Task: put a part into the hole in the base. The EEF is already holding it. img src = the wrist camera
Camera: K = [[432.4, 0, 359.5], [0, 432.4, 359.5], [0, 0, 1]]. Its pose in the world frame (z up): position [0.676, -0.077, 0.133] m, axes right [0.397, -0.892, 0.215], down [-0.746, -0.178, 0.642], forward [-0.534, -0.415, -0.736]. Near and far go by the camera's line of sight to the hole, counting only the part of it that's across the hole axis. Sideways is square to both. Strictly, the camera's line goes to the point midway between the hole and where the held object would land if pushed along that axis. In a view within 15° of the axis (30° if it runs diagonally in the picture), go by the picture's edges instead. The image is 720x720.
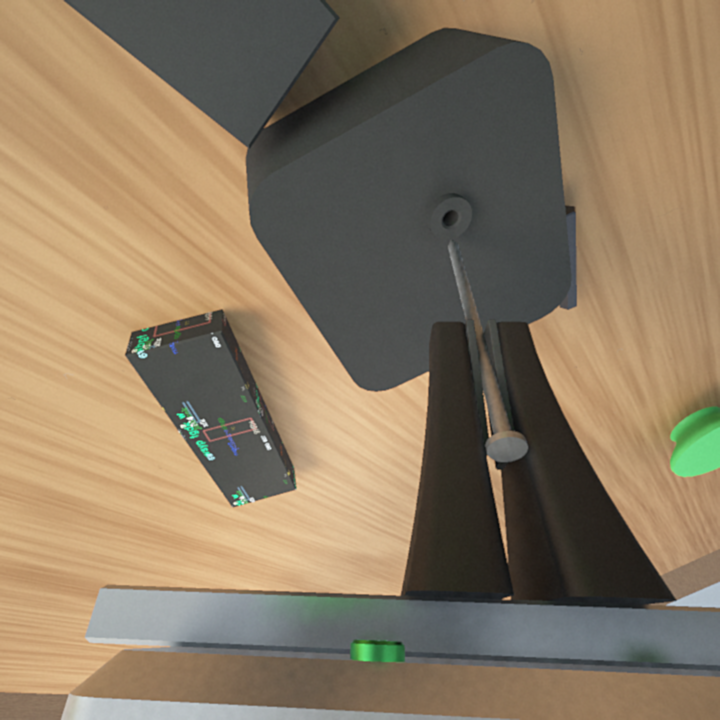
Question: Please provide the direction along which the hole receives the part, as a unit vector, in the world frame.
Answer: [0.00, 0.00, -1.00]
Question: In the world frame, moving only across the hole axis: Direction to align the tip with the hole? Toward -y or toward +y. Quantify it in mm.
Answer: +y, 3 mm
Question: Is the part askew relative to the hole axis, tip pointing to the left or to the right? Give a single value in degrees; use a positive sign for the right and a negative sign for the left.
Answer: 10
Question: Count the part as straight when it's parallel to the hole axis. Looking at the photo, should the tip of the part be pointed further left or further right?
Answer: It should be pointed further left.
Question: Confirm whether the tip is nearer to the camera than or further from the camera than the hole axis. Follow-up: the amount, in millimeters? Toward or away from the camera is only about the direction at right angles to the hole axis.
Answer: further, 4 mm
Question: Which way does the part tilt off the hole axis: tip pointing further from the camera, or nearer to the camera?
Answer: further
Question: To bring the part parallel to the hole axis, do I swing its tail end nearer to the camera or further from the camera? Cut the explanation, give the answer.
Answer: further
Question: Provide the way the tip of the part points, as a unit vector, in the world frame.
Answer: [0.10, -0.24, -0.97]
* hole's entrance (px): x=451, y=219
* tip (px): x=451, y=239
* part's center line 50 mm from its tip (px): x=487, y=377
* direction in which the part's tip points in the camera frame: [0.05, -0.65, 0.76]
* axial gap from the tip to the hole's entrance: 0 mm
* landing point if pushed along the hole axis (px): x=451, y=239
